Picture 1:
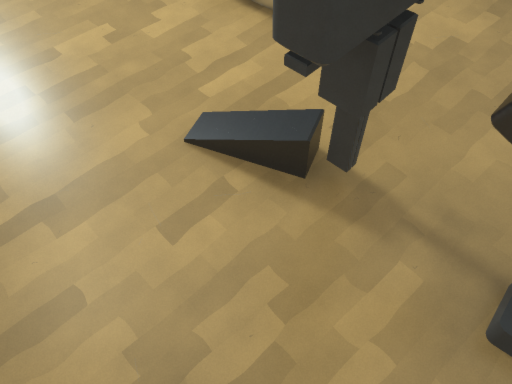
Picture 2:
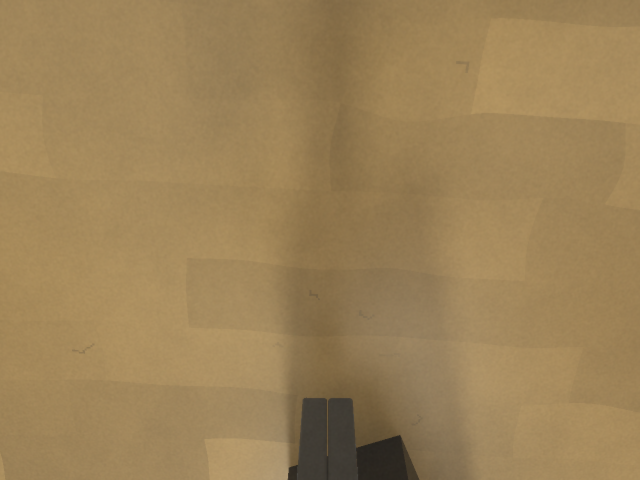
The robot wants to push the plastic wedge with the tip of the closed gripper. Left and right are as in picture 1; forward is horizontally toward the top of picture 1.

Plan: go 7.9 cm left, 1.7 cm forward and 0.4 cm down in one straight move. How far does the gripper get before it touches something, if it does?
About 1.0 cm
